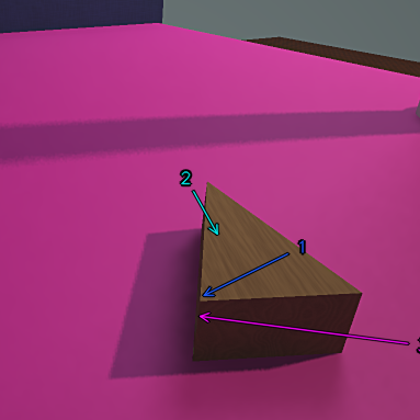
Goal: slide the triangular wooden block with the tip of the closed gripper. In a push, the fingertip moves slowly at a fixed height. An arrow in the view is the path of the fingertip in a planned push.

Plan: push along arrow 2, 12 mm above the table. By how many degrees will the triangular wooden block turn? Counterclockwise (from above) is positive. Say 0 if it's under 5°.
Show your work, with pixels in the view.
The push goes from [193, 191] to [217, 233].
In the view, it goes mostly down.
The center of mass is at [244, 275]. Projected to the push's height, it's at [243, 280].
The push's line passes through the center of mass.
Pushing down, through the center of mass, slides it with almost no turn.
Answer: 0
